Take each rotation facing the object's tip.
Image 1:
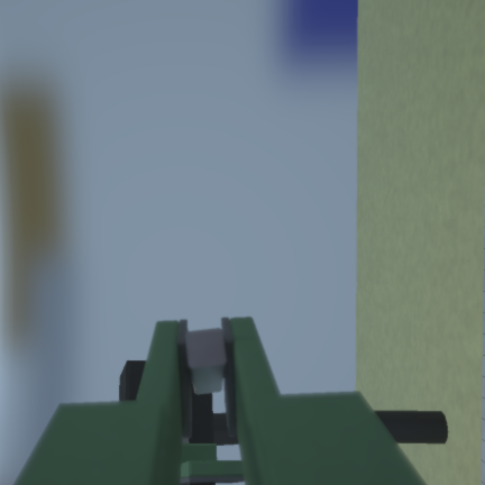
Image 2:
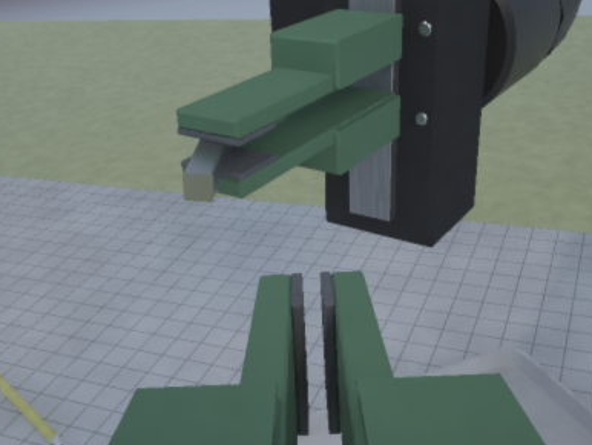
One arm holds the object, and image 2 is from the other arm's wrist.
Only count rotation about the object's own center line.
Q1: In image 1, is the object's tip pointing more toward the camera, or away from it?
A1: Away

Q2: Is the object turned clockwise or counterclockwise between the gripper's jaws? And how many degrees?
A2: Clockwise, 4.1°
